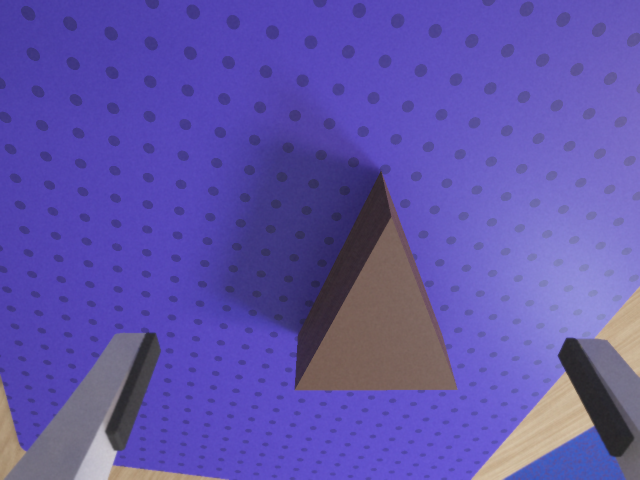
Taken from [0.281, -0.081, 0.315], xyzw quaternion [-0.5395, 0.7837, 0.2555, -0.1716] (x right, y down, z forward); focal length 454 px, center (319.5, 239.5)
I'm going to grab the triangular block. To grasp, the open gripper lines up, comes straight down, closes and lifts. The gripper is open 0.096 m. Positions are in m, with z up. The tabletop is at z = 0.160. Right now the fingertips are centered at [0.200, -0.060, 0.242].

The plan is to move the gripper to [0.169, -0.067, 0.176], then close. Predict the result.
It's held firmly, and lifts cleanly.
